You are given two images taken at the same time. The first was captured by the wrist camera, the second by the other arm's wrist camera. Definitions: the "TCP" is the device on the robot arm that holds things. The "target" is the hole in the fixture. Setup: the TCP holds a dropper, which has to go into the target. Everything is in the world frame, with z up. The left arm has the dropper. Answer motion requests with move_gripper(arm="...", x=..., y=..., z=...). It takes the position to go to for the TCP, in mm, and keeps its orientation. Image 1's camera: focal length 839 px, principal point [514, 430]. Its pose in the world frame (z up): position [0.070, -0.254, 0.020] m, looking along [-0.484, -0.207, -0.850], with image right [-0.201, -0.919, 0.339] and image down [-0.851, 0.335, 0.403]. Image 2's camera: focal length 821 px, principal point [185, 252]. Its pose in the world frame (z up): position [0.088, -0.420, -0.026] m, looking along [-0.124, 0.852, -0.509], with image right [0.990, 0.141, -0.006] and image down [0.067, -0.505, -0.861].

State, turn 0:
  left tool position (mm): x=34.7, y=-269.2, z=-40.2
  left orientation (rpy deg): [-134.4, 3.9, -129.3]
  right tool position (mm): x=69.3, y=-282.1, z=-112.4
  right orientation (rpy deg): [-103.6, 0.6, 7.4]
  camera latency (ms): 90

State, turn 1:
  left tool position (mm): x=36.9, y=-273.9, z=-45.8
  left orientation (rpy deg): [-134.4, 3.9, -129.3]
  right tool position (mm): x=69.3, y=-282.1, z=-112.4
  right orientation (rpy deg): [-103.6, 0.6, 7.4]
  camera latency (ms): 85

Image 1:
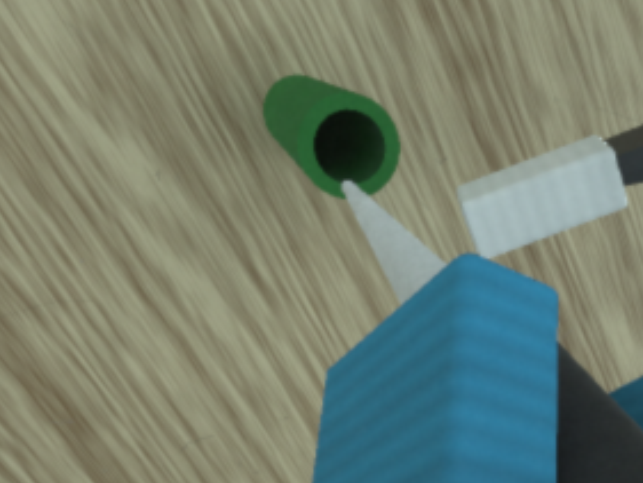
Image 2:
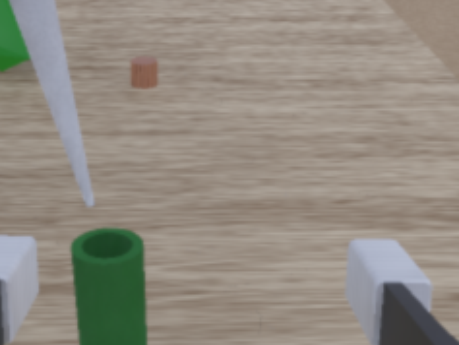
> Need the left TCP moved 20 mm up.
move_gripper(arm="left", x=36.9, y=-273.9, z=-25.8)
